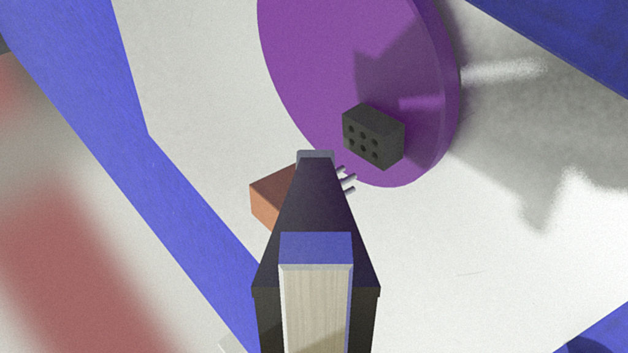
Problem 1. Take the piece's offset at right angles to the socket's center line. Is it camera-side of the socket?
No.

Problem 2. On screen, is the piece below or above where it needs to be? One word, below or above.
below

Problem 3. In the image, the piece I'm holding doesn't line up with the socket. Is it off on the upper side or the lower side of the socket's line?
lower

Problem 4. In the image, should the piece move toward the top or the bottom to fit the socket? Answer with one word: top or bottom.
top

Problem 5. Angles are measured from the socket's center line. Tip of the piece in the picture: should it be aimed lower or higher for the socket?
higher

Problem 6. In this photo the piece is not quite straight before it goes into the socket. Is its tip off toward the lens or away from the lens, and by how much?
Away from the lens, 4.3°

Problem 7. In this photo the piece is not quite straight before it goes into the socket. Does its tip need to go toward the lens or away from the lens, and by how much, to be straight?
Toward the lens, 4.3°

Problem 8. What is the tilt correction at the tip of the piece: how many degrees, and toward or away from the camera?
4.3° toward the camera
